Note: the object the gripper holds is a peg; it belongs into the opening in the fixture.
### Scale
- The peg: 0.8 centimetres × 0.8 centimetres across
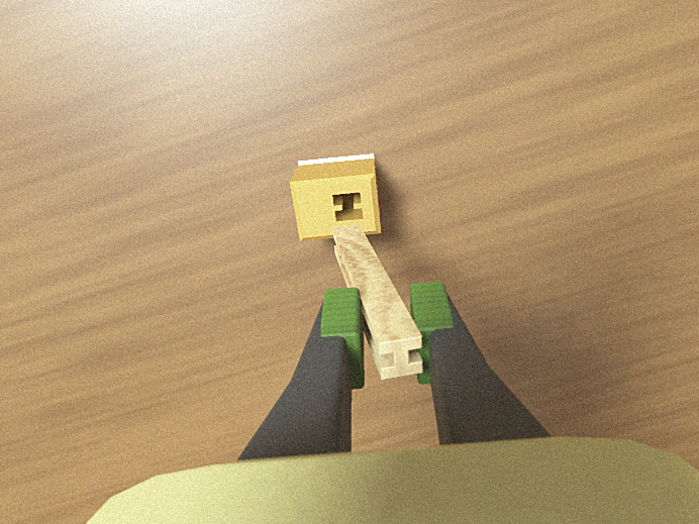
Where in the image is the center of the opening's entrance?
[347, 206]
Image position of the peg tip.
[347, 238]
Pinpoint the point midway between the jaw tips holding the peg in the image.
[386, 311]
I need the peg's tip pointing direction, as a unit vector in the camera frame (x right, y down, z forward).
[-0.23, -0.43, 0.87]
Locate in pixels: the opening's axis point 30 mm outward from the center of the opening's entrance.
[344, 237]
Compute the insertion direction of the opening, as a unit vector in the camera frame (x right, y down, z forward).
[-0.05, -0.45, 0.89]
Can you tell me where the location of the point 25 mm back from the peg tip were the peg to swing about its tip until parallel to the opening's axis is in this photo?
[343, 272]
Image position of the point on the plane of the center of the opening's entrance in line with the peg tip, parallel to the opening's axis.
[349, 216]
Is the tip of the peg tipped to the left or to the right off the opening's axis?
Left
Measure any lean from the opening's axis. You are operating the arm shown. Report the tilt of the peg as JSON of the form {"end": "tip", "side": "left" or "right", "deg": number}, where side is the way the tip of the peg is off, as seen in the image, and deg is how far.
{"end": "tip", "side": "left", "deg": 10.2}
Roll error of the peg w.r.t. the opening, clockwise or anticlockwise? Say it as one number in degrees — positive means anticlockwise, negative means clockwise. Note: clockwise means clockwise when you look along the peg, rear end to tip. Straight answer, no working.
-2.0
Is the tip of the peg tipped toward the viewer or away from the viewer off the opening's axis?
Away
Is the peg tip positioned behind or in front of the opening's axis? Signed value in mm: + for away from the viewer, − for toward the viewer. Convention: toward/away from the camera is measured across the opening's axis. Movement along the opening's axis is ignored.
3
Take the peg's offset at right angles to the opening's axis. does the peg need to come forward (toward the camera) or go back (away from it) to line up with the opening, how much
forward, 3 mm
